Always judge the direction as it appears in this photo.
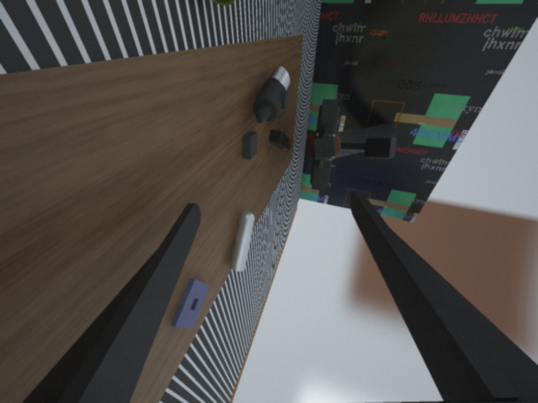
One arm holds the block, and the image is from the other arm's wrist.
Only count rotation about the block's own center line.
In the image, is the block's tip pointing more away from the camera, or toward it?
toward
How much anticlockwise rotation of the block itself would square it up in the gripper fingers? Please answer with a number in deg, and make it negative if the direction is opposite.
-11.6
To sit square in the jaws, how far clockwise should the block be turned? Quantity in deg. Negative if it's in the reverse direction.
11.6
